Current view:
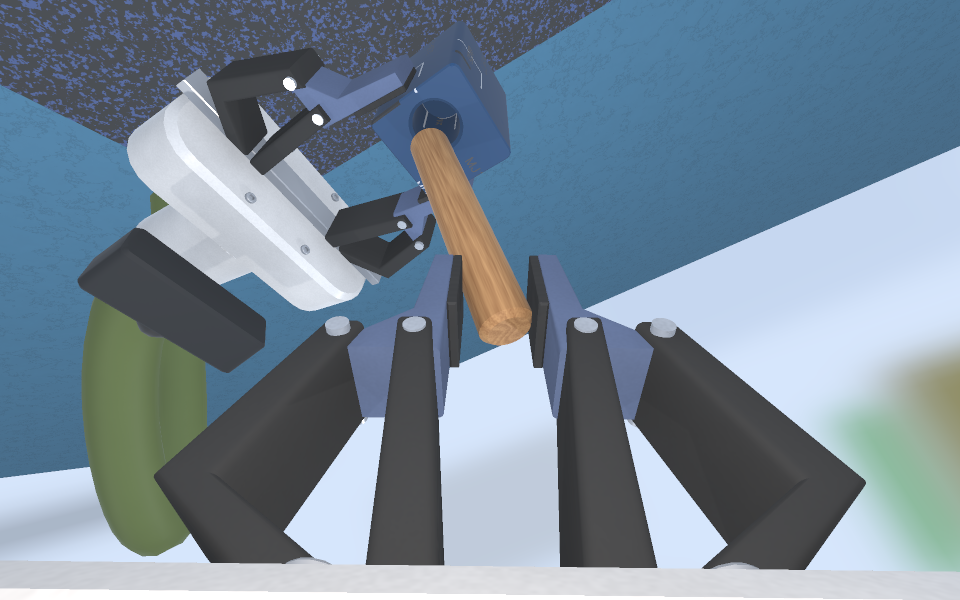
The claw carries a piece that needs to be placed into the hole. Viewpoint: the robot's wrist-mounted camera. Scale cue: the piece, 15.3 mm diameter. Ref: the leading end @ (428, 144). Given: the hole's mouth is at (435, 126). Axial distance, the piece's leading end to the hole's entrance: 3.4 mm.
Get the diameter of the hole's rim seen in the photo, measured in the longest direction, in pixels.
50 px
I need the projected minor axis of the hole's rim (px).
46 px
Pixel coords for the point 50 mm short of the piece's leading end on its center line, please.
(463, 224)
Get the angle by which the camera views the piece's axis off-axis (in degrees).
32°
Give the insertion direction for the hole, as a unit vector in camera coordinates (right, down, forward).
[0.01, -0.71, 0.70]
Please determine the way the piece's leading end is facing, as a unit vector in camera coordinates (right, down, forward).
[-0.30, -0.74, 0.60]
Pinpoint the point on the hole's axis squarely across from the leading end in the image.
(435, 130)
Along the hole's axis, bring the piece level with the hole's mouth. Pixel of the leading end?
(429, 140)
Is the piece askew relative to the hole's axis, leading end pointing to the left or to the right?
left
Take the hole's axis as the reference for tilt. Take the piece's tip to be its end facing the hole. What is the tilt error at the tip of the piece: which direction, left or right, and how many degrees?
Left, 19°
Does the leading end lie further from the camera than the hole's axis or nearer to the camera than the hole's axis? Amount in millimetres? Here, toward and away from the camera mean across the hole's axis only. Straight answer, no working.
further, 6 mm
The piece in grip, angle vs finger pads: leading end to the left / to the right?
left
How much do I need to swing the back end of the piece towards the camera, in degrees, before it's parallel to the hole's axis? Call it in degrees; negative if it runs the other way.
0
